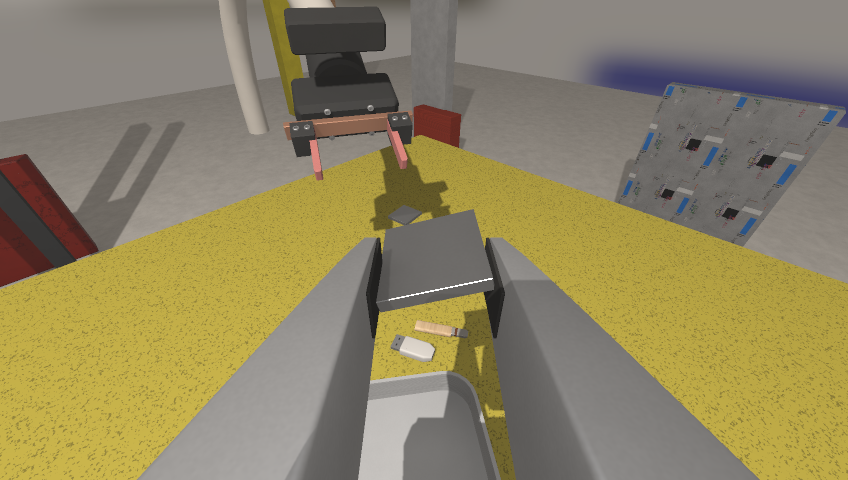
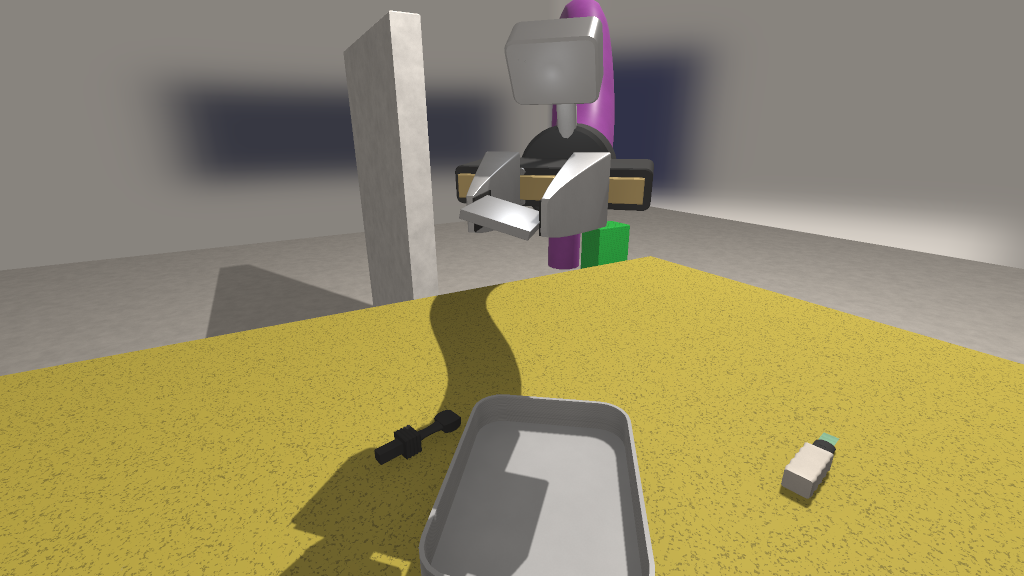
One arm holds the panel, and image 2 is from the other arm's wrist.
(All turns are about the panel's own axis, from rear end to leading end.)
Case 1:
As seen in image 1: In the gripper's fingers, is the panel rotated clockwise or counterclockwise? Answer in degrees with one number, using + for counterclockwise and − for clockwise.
15
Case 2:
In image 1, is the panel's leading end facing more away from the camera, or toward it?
away
